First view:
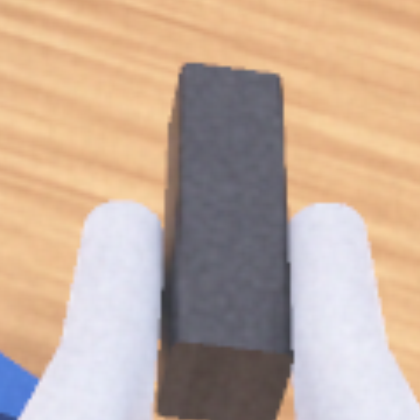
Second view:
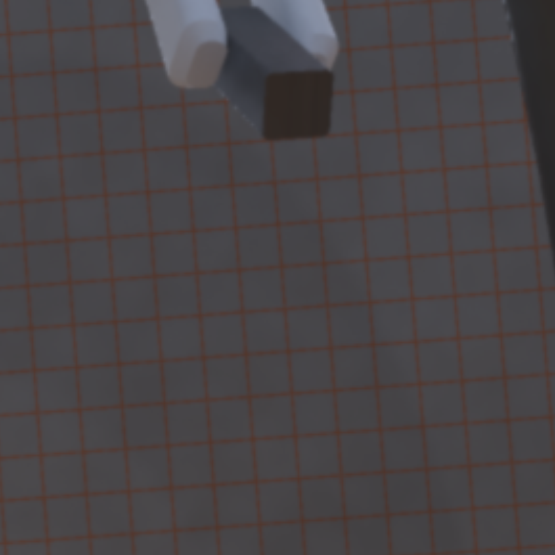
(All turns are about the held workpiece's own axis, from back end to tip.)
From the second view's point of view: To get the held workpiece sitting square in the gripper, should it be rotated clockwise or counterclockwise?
clockwise
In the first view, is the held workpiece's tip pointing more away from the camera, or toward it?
away
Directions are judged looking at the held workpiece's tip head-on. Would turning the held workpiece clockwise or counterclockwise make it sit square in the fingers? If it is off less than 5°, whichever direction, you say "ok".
clockwise
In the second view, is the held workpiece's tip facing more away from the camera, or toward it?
toward
